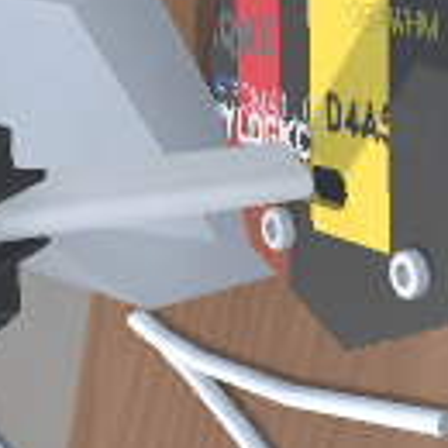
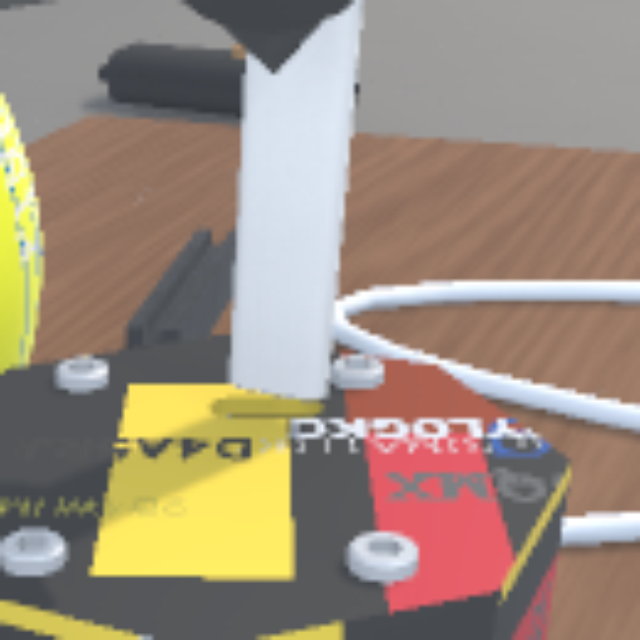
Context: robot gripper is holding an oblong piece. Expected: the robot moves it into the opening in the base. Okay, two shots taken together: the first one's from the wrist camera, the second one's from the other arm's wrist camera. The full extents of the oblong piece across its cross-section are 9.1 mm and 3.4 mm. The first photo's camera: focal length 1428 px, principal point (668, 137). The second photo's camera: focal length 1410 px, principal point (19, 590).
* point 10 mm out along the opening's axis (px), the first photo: (241, 198)
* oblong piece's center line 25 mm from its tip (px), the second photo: (297, 101)
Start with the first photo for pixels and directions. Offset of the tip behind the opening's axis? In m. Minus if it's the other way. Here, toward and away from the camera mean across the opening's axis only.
0.000
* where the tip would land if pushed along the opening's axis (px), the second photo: (276, 416)
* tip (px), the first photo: (295, 169)
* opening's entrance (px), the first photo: (321, 186)
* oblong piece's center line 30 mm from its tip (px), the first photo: (17, 204)
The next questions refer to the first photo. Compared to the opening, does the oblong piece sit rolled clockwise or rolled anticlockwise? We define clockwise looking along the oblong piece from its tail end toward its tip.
clockwise
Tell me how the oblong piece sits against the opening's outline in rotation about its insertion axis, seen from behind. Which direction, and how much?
Clockwise, 22 degrees
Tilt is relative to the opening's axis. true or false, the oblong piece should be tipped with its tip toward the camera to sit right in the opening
false
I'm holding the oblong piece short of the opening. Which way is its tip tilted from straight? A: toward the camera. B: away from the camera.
A
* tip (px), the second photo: (277, 388)
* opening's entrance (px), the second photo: (265, 407)
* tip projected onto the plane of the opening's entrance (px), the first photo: (316, 166)
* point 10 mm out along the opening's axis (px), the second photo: (268, 303)
